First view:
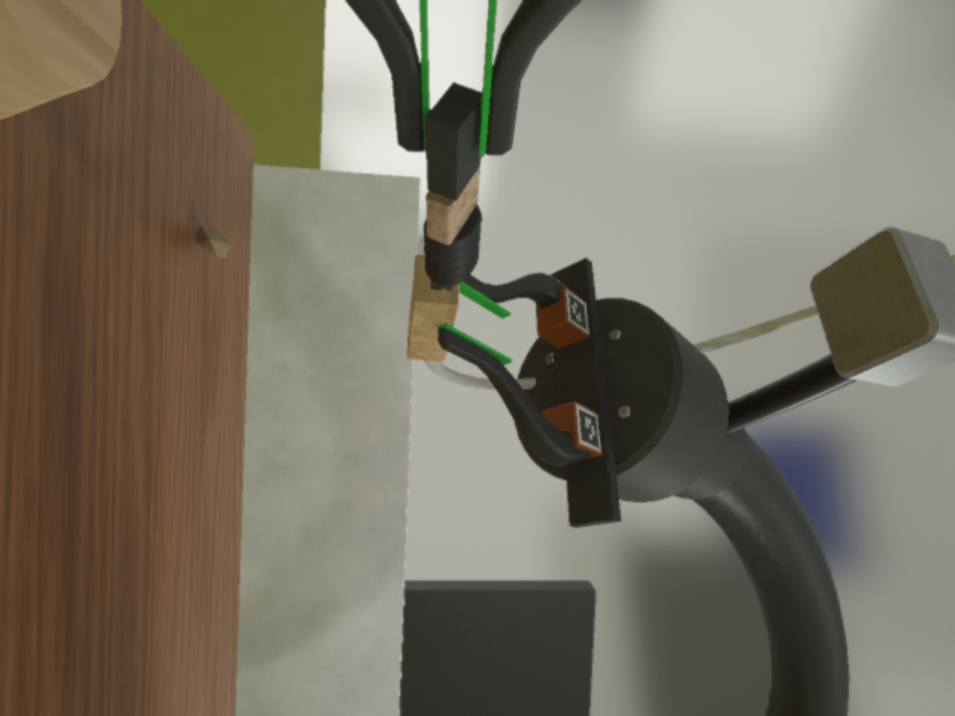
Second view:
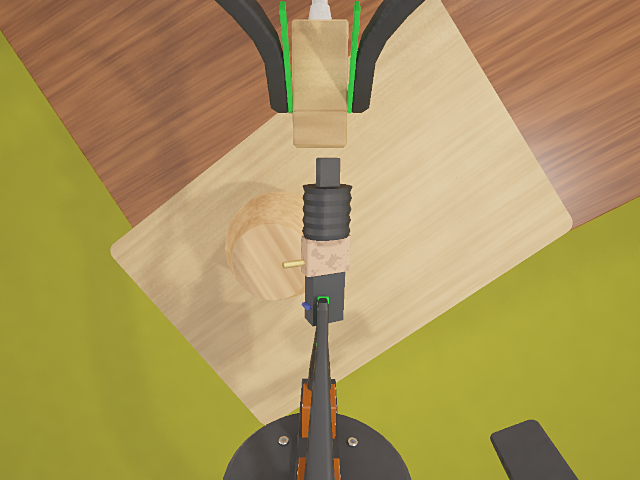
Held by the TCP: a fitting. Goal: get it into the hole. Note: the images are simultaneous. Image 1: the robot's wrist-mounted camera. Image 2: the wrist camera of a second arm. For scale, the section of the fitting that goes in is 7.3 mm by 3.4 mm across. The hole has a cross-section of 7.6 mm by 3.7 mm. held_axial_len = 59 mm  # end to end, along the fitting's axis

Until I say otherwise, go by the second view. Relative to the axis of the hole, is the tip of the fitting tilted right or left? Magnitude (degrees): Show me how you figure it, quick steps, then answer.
Tip at (328,157)
30 mm back along its center line: (326,244)
If it were straight, that would be at (328,246)
The difference has a component of 2.1 px left
At about 2.87 px/mm, that's 2.1 / 2.87 = 0.7 mm
Its back end leans asin(0.7 / 30) = 1° that way, so its tip points right
Answer: right, 1°
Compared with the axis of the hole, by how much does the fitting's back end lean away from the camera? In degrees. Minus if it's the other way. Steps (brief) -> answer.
If it were straight, the fitting would be seen about 88° from end-on
It's seen about 94° from end-on
Its back end leans 94 - 88 = 6° away from the camera, so its tip points toward the camera
Answer: 6
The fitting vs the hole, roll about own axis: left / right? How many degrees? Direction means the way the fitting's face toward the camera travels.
right, 26°
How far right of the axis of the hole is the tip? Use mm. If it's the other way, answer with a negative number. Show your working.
Tip at (328,157), hole at (319,146)
Gap along the axis ≈ 3.9 mm
Pushed straight in, it lands at (328,145)
Its miss has a component of 8.6 px right
Scale that way ≈ 2.99 px/mm
Offset = 8.6 / 2.99 = 2.9 mm
Answer: 2.9
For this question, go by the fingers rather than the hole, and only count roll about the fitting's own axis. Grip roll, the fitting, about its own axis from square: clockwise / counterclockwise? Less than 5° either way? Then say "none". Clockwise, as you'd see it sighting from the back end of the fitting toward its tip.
clockwise
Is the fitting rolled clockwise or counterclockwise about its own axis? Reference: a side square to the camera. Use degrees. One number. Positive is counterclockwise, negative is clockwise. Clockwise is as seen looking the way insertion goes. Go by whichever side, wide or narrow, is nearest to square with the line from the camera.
-27
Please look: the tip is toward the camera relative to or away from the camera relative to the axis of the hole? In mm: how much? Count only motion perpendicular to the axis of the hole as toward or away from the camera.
toward, 4.0 mm
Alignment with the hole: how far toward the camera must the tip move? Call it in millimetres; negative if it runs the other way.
-4.0
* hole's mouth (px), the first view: (436,279)
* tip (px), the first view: (451,280)
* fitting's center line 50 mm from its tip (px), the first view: (454,141)
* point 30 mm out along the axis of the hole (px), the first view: (448,211)
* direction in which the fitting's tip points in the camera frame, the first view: [-0.05, 0.47, 0.88]
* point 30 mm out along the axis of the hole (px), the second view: (319,233)
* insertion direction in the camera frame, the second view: [0.00, -0.98, -0.17]
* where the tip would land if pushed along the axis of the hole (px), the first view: (450,288)
